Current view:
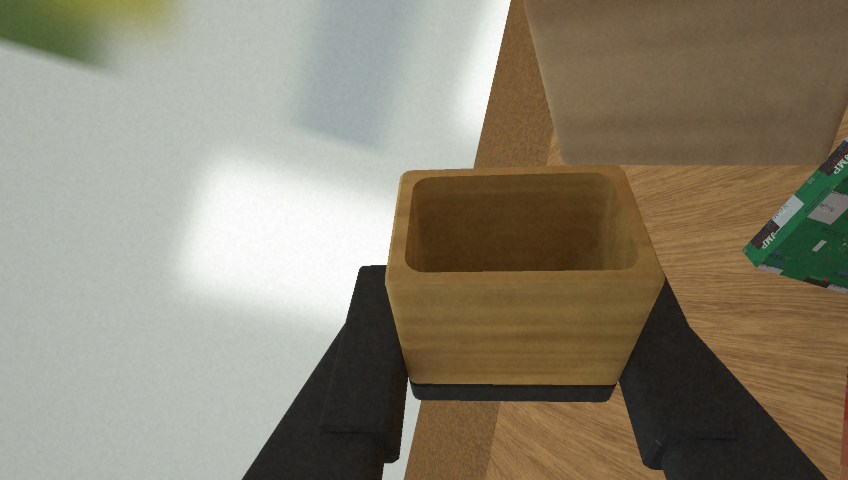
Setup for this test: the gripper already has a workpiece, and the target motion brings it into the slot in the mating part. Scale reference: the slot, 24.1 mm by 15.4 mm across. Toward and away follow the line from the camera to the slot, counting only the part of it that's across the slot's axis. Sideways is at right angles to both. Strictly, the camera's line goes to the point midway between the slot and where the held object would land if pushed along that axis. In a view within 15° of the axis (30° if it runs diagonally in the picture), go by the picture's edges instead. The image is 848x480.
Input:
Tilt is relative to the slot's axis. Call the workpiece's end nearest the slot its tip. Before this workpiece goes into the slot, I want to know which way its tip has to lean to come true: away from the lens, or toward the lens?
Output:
Toward the lens
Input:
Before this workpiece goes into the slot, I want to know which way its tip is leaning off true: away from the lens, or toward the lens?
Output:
Away from the lens
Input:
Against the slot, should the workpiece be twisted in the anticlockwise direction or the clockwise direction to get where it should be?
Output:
anticlockwise
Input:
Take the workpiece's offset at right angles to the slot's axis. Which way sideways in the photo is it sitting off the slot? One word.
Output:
right
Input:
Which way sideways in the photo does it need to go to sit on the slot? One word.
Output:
left
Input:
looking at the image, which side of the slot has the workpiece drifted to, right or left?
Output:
right
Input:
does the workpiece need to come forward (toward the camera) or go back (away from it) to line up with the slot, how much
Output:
forward, 8 mm
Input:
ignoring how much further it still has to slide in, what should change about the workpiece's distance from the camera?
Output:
make it closer
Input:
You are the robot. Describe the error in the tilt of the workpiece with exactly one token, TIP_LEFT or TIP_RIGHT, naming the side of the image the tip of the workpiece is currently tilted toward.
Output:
TIP_RIGHT
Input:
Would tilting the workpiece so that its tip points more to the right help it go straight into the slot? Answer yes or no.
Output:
no
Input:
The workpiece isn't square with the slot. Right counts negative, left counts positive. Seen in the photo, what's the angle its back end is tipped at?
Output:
14.6°
